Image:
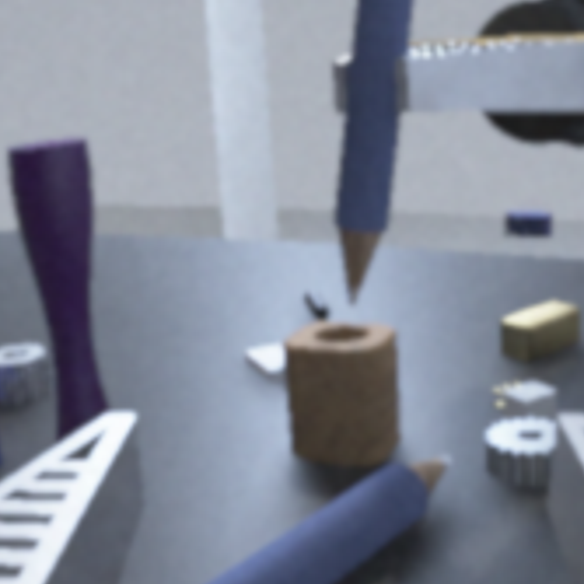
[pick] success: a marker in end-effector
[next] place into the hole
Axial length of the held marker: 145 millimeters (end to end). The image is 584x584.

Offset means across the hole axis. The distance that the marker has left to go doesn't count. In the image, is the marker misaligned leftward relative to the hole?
No

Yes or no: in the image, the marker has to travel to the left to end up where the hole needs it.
Yes

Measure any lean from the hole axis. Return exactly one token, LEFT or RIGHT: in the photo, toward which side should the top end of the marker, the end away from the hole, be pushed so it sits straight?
LEFT

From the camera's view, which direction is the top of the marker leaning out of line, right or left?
Right

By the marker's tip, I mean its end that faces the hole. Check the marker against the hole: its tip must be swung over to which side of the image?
Right
